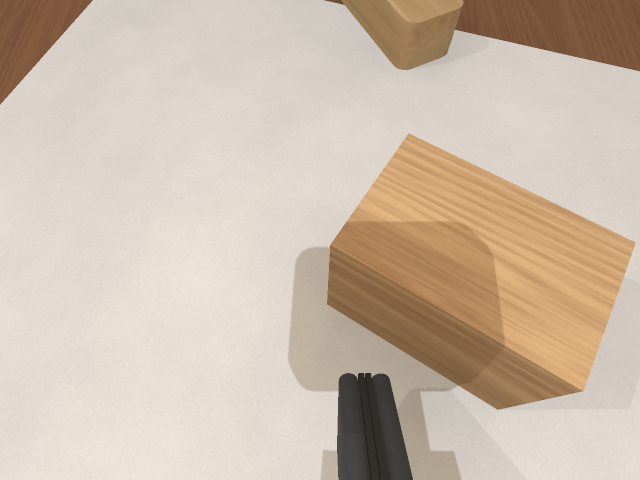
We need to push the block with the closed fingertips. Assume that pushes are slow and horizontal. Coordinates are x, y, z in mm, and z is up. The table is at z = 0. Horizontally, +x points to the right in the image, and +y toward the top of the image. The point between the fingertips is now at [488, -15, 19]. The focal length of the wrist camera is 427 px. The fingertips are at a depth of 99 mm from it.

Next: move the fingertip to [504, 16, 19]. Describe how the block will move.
It slides, and turns clockwise by about 20° (seen from above).
